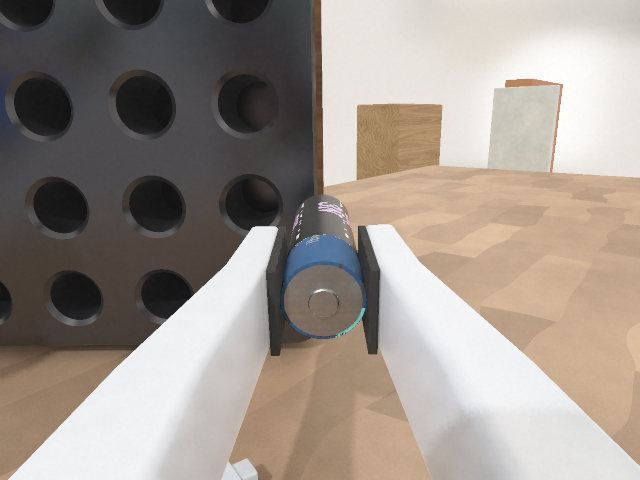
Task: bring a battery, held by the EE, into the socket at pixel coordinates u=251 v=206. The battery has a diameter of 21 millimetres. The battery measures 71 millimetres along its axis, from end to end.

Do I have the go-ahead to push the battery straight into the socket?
Not yet. Swing the battery's tail end 3.1° up in the image, pivoting on its tip. Move the battery 28.3 mm left and 4.5 mm up in the image. Then guide it straight in.
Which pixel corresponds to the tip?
(322, 220)
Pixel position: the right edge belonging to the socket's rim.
(278, 206)
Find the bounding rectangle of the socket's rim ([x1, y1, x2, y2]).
[224, 179, 278, 232]
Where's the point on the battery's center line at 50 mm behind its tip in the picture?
(322, 269)
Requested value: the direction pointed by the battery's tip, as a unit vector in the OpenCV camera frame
[-0.01, -0.32, 0.95]
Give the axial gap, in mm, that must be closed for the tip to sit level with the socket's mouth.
Unclear when looking along the axis: about 0 to 13 mm. A side view would settle it.
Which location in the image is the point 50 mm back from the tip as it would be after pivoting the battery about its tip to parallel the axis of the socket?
(320, 260)
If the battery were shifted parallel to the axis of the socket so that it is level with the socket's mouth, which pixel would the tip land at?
(322, 217)
